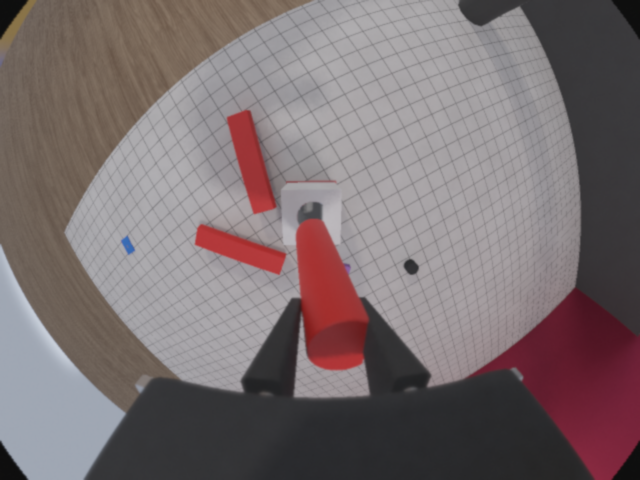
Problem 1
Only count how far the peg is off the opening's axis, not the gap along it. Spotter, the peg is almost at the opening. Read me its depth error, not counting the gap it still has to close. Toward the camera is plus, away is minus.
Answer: -6.8 mm
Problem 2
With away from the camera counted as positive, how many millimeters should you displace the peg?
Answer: -6.8 mm
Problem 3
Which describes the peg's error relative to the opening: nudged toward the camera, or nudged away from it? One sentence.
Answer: It's nudged away from the camera.
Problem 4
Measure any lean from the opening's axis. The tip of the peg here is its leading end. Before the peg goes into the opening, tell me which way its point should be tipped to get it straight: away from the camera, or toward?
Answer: Away
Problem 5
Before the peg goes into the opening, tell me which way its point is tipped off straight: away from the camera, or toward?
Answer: Toward
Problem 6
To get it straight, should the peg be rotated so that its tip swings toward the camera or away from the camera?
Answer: Away from the camera
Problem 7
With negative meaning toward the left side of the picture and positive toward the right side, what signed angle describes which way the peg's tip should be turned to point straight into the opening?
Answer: +5°
